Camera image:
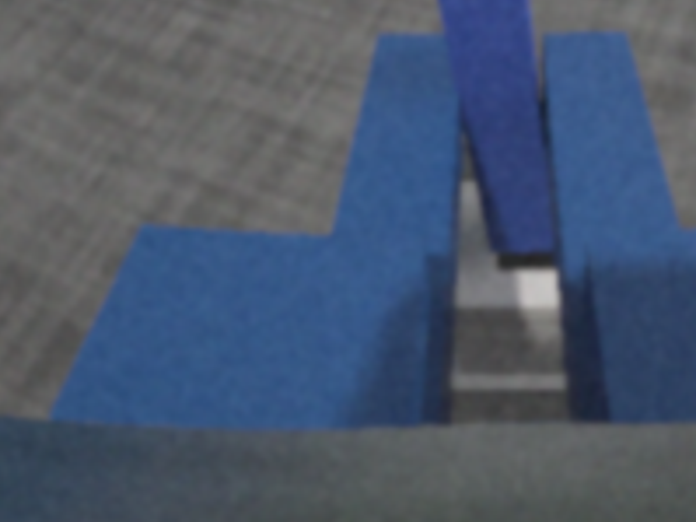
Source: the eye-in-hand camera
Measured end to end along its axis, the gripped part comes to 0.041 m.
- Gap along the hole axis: 3.1 mm
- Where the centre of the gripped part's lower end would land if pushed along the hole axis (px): (522, 239)
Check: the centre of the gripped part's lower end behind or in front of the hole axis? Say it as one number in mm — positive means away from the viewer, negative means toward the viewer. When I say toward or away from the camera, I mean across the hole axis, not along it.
0.3
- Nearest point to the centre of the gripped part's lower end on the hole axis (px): (527, 227)
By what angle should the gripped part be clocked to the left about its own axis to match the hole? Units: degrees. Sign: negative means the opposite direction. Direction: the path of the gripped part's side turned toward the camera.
2
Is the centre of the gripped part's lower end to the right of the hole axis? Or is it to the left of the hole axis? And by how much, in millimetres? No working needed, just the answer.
Left, 0.6 mm
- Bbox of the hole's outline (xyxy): [490, 212, 564, 271]
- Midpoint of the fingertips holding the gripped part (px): (502, 74)
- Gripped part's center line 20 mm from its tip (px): (504, 115)
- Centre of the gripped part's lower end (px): (522, 224)
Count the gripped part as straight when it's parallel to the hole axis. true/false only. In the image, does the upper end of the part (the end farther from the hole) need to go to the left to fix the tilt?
false
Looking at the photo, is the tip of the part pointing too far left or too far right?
It's pointing too far right.
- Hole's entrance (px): (528, 241)
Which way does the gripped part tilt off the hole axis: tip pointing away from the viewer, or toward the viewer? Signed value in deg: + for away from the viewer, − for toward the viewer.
1
